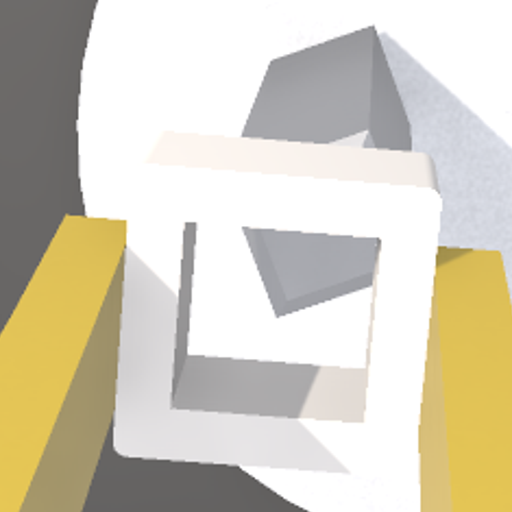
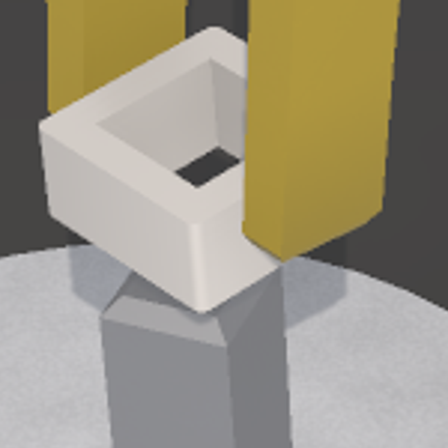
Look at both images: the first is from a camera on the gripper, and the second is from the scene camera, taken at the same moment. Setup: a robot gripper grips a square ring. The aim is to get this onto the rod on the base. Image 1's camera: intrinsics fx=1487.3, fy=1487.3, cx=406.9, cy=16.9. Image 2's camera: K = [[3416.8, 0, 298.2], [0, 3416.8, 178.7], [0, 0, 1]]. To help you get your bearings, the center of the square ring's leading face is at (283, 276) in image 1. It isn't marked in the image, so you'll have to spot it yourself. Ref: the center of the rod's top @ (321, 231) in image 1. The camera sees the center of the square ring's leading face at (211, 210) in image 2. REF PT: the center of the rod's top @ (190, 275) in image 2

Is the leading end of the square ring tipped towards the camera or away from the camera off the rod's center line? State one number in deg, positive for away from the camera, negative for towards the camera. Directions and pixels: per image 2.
0
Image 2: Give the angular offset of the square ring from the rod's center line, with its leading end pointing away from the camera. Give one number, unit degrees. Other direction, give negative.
0
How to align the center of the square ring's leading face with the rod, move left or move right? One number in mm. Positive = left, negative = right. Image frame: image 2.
2.8
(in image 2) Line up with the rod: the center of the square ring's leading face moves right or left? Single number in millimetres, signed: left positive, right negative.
2.8
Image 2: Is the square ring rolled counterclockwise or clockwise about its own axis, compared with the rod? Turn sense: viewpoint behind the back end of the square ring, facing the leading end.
Clockwise
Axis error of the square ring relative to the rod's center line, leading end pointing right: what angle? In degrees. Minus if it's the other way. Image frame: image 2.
1
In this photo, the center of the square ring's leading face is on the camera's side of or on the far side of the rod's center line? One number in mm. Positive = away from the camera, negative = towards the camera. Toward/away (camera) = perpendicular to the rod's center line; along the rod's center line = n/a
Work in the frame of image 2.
-1.4
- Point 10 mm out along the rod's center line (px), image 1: (316, 266)
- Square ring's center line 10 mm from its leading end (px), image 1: (276, 317)
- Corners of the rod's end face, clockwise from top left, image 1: (248, 198), (355, 161), (393, 264), (287, 300)
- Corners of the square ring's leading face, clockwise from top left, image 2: (44, 213), (221, 111), (380, 207), (201, 317)
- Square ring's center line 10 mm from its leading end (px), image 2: (205, 133)
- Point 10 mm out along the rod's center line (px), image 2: (184, 201)
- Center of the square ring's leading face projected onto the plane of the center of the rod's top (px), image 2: (217, 281)
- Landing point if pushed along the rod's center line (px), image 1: (290, 242)
